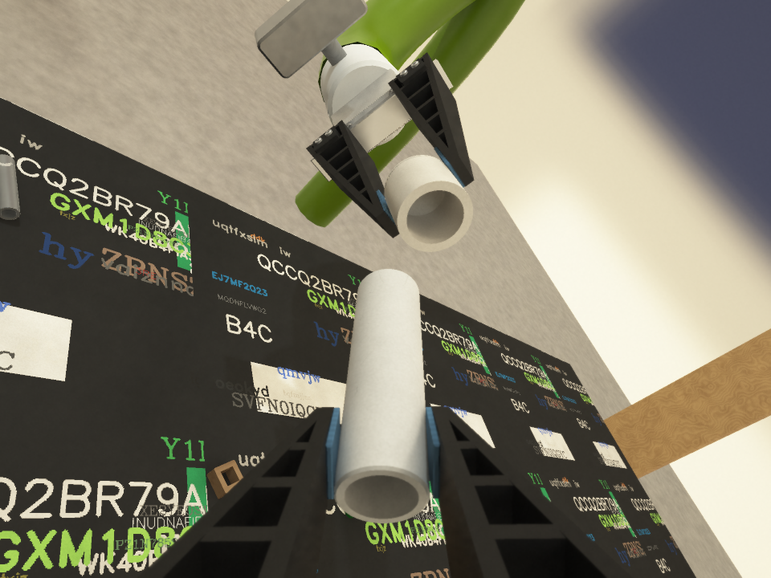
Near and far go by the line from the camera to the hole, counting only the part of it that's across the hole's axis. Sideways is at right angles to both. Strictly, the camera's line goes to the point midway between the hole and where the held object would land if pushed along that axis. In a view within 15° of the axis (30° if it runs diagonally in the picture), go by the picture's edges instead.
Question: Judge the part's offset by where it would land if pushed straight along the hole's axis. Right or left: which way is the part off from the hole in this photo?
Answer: It's off to the left.
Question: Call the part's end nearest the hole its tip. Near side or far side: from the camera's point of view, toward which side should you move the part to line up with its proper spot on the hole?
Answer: Near side
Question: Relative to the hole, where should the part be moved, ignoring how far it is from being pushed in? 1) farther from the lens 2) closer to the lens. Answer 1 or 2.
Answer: 2
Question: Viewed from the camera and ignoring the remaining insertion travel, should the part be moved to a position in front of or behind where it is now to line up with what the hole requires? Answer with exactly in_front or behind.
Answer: in_front
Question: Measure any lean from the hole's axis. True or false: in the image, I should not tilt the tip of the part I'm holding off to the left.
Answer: False
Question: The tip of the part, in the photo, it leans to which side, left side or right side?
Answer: right
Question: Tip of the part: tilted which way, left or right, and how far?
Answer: 11° to the right
